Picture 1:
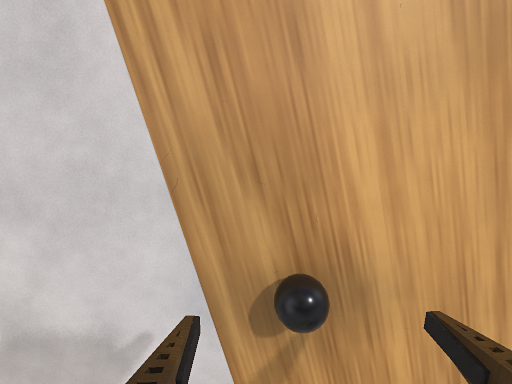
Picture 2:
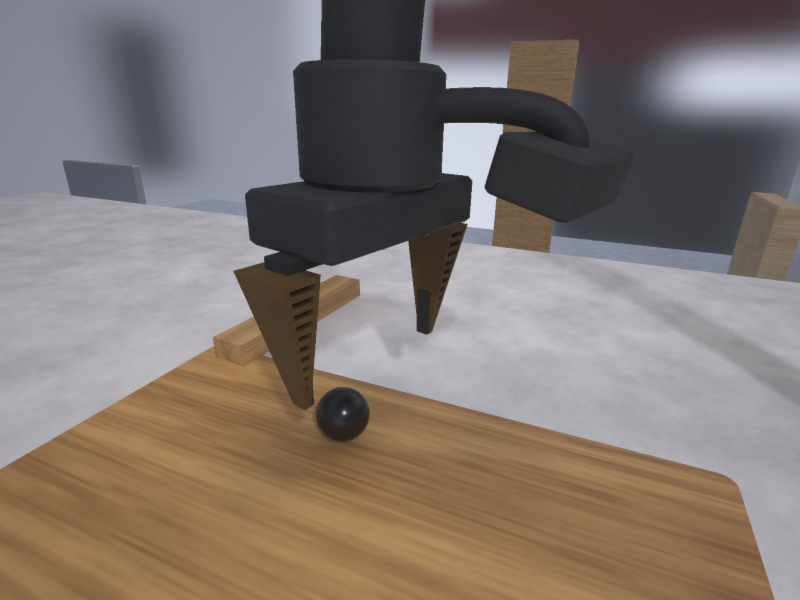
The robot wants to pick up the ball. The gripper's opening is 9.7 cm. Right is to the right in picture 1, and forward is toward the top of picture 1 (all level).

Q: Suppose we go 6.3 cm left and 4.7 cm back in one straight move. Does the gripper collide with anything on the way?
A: No
